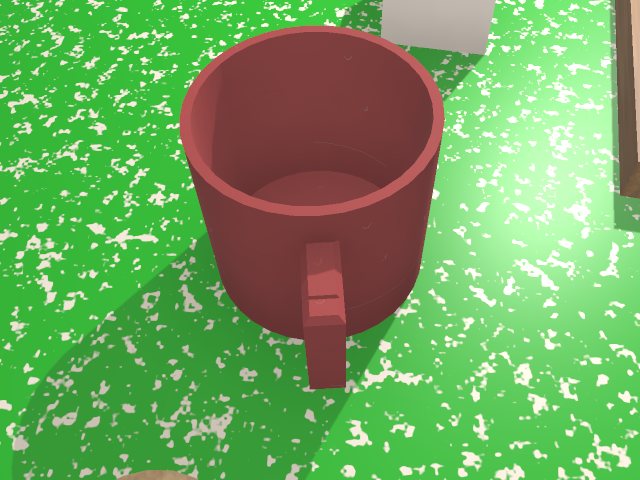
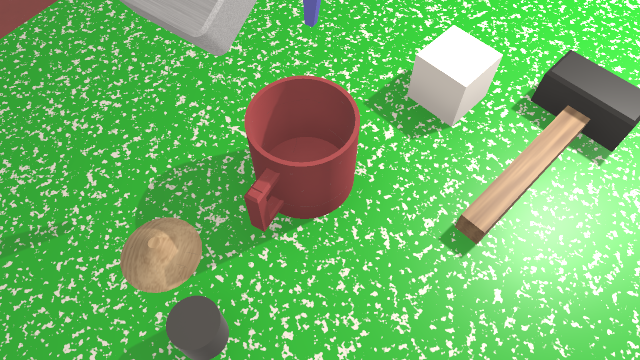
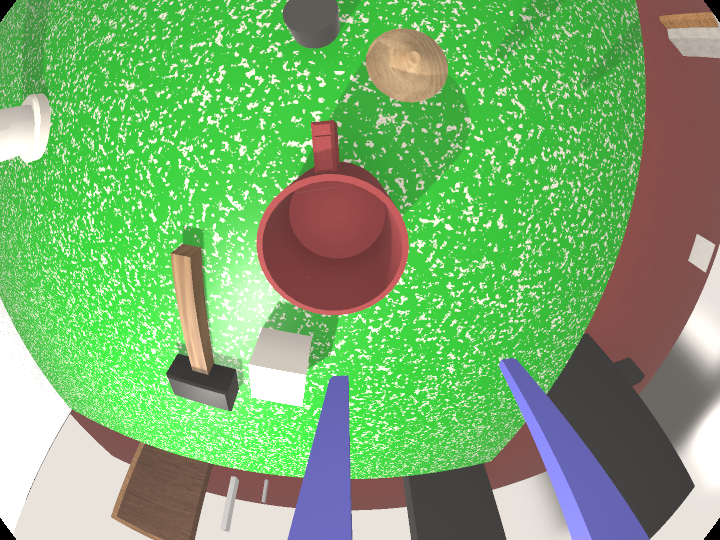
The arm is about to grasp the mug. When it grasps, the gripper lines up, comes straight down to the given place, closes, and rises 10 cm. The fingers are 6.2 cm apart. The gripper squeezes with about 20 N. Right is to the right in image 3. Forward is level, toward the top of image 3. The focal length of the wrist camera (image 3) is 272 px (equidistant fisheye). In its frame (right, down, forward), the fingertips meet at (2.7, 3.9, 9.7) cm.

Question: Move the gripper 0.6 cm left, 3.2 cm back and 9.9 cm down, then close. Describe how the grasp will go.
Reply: The fingers miss it, and close on air.

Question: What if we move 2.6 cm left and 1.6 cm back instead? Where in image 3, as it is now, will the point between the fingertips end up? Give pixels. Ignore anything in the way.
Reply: (362, 400)

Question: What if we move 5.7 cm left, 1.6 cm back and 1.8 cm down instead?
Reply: (292, 369)

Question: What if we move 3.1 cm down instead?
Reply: (414, 323)

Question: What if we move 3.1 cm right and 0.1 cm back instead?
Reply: (499, 365)
